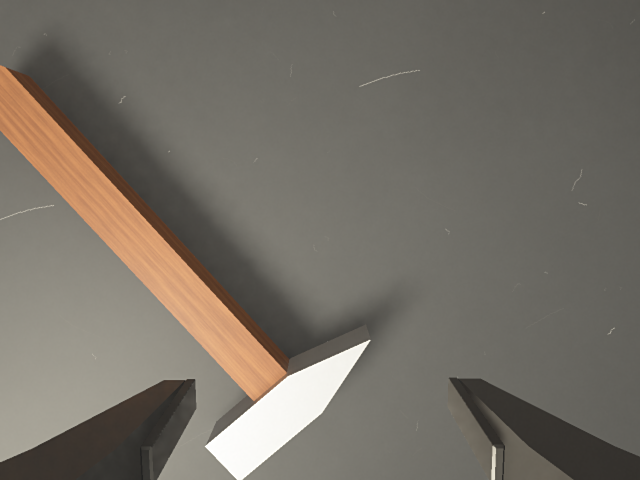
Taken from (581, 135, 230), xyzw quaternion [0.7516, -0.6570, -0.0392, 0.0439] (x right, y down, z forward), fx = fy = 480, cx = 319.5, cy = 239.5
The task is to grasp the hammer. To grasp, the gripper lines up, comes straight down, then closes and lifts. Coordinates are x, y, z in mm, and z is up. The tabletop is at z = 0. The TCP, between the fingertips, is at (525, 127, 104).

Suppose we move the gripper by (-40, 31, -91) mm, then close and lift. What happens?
A finger hits the hammer on the way in.
